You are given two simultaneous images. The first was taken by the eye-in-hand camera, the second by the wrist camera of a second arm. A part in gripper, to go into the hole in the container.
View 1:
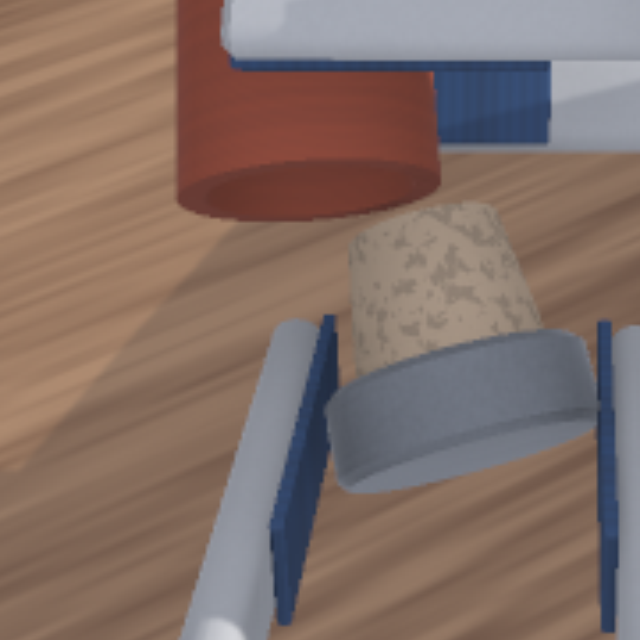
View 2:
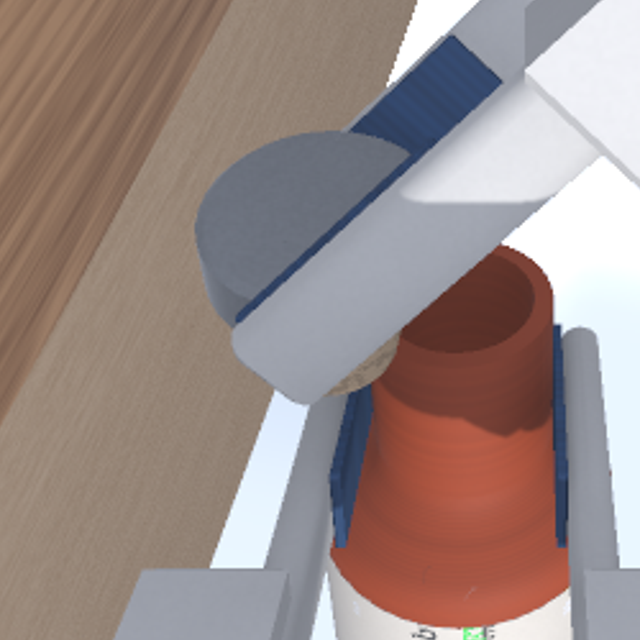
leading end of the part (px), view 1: (423, 230)
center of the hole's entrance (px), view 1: (311, 192)
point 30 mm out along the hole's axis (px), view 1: (323, 507)
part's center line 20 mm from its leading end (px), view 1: (463, 410)
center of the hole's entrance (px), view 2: (459, 297)
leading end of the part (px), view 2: (333, 339)
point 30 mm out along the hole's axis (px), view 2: (452, 117)
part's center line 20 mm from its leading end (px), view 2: (323, 235)
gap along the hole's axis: 1.8 mm
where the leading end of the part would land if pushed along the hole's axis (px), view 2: (334, 349)
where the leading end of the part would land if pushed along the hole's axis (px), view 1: (422, 214)
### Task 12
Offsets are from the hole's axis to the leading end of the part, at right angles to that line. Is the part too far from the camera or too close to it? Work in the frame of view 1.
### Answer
Too far from the camera, by 14.8 mm.
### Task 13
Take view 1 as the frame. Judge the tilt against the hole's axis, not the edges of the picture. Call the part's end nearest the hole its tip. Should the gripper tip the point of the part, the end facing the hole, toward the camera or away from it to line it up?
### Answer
Toward the camera
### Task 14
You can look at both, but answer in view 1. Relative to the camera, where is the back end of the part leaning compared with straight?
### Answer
Toward the camera
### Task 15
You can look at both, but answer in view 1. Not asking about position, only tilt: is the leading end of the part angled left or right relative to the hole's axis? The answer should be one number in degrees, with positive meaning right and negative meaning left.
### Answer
-8
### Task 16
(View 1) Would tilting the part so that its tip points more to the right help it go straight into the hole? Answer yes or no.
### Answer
yes
